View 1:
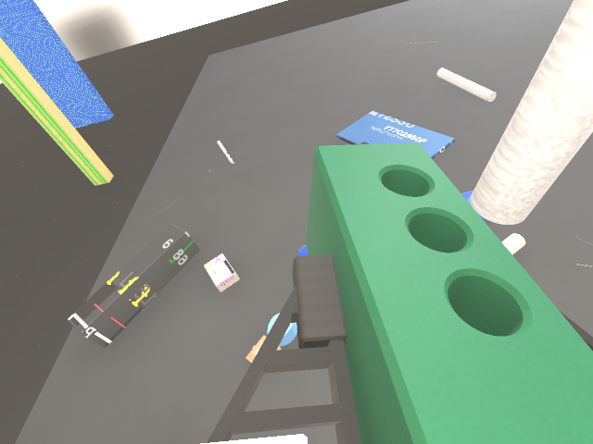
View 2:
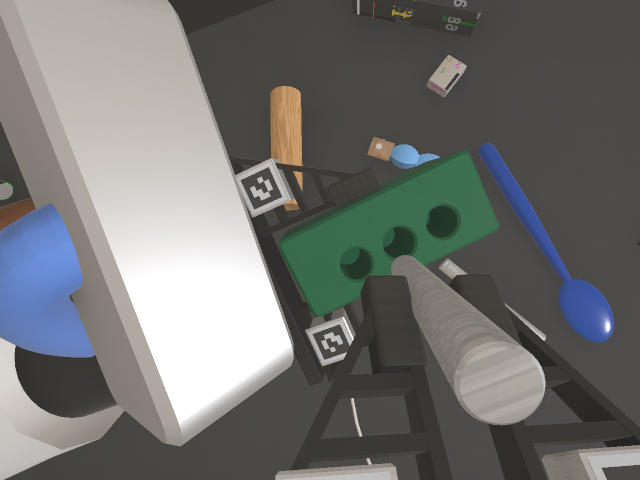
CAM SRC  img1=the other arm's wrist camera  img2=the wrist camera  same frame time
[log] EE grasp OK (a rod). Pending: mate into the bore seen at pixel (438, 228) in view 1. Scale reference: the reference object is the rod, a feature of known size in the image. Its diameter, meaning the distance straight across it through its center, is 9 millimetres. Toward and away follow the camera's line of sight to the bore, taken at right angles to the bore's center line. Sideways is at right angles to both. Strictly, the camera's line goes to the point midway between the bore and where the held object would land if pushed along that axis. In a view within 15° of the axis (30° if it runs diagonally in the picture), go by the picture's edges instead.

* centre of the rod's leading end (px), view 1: (497,206)
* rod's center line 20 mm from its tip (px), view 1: (566,97)
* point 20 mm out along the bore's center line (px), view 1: (484,133)
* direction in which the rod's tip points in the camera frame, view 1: [0.05, 0.64, 0.77]
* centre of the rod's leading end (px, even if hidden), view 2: (405,268)
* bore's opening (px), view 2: (399,243)
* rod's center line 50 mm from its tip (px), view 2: (441,313)
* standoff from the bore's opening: 7.7 mm
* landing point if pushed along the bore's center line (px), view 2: (398,264)
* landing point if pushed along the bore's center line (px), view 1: (478,237)
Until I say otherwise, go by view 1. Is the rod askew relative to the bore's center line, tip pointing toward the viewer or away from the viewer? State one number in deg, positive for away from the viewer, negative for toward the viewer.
9
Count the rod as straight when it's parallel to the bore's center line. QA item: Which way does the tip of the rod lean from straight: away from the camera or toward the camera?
The tip leans 9° away from the camera.
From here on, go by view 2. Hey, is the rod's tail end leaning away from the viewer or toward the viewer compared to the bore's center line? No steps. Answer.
toward
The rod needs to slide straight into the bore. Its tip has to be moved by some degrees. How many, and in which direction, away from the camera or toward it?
9 degrees, toward the camera.
